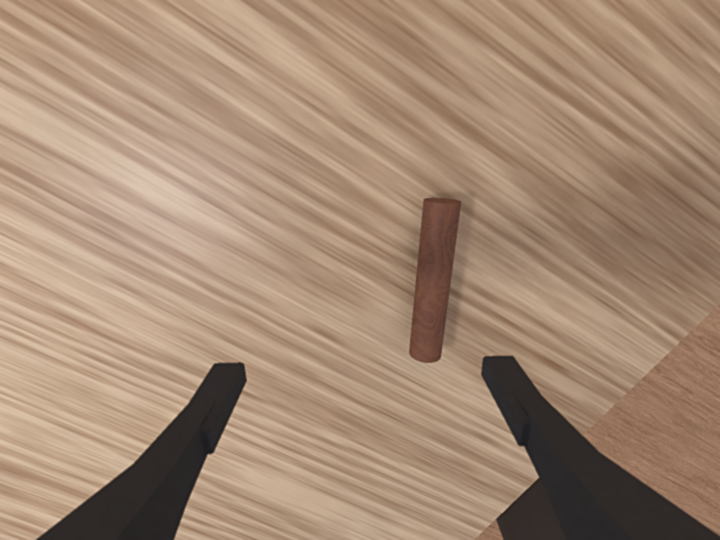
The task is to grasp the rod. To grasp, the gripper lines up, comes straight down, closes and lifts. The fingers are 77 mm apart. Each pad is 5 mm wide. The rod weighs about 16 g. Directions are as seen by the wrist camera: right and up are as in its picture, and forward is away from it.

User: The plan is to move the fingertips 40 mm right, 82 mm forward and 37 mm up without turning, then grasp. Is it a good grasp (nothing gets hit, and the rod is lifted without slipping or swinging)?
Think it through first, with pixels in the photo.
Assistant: Open fingertips: (364, 263) and (503, 259)
Their height above the table: 9 mm
Way in: clear.
The fingers overlap it by 10 mm from their tips.
Width at the pads: 19 mm
Once gripped, the pads press on it head-on.
Weight: about 16 g
Center of mass: (432, 283), 12 mm horizontally from the middle of where it's gripped
The pads can hold that.
Answer: Yes

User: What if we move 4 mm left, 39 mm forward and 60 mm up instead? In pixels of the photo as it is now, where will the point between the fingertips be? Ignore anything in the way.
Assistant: (353, 207)

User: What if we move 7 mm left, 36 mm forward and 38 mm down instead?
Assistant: (345, 436)

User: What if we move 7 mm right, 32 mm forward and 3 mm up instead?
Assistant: (379, 341)

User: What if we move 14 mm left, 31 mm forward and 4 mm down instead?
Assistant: (328, 357)
